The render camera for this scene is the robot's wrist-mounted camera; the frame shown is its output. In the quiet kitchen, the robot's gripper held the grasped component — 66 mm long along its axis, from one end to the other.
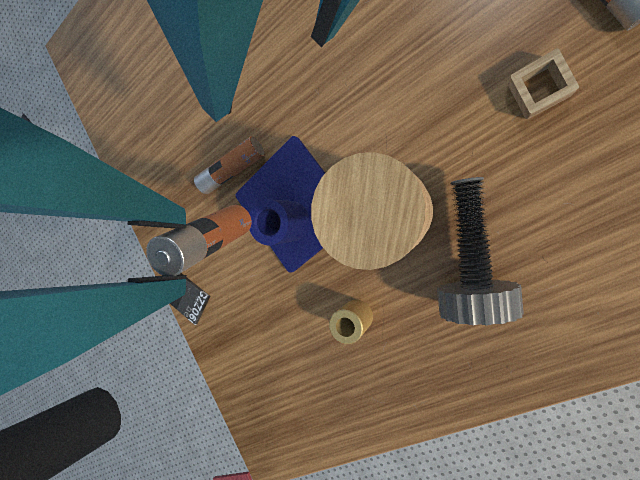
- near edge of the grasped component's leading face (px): (251, 219)
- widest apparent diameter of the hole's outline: 27 px
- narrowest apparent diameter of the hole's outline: 23 px
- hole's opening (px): (267, 222)
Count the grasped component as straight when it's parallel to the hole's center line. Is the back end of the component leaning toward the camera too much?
Yes
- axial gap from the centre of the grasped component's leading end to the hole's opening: 45 mm
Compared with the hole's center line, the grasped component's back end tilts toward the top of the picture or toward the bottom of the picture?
down
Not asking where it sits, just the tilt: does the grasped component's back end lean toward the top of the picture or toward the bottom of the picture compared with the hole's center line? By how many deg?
down, 13 degrees
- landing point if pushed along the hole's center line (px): (274, 218)
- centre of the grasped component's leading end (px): (237, 219)
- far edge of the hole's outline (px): (256, 222)
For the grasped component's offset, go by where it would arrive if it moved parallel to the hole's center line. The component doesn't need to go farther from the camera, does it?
Yes, it does.
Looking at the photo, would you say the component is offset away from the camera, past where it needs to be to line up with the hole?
No
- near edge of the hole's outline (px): (279, 222)
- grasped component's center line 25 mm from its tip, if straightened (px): (209, 220)
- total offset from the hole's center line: 6 mm
